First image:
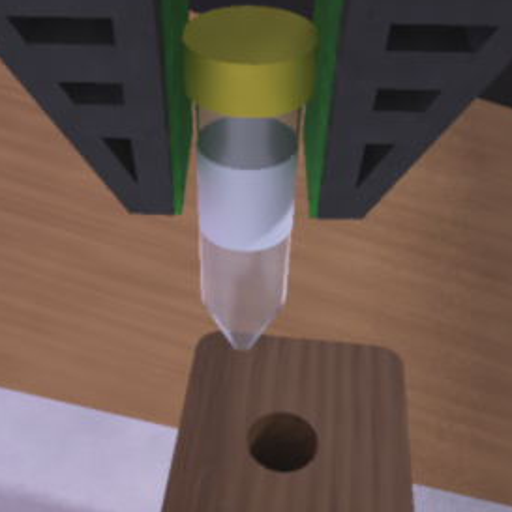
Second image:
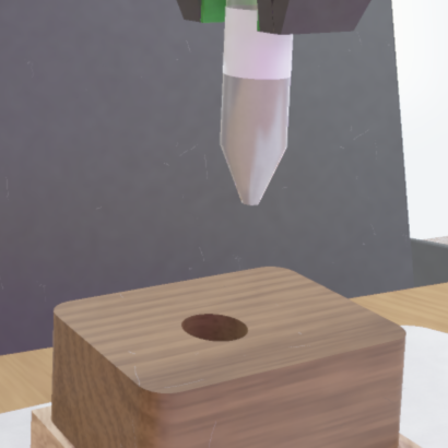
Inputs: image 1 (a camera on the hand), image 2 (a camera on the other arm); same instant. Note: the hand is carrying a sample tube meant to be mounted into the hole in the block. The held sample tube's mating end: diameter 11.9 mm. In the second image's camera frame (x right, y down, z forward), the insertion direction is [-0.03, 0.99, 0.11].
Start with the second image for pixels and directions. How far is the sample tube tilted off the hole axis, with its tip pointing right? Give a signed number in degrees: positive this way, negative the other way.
0
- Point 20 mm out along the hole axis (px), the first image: [289, 370]
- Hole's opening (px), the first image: [282, 441]
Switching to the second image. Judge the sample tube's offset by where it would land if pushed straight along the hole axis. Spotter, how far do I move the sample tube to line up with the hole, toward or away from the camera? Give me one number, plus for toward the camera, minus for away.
-5.4 mm
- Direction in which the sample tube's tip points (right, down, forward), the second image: [-0.03, 0.99, 0.11]
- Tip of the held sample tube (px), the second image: [250, 202]
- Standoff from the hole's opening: 26.5 mm
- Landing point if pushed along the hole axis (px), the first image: [239, 441]
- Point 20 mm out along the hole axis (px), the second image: [219, 226]
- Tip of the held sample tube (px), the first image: [242, 343]
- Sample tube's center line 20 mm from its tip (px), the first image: [244, 243]
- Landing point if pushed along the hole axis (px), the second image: [243, 341]
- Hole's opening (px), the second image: [214, 327]
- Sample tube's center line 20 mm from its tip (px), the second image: [255, 94]
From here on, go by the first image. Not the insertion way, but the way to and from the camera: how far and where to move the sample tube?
0.8 mm farther from the camera
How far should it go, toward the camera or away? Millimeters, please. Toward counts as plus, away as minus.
-0.8 mm
